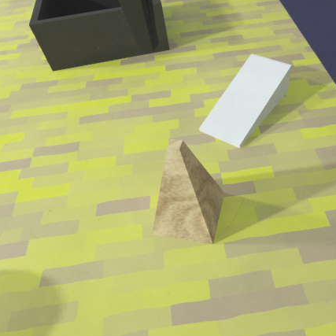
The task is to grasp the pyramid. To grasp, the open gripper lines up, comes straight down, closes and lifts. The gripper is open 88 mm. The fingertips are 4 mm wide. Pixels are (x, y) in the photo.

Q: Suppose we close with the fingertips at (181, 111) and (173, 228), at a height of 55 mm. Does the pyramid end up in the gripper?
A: Yes.
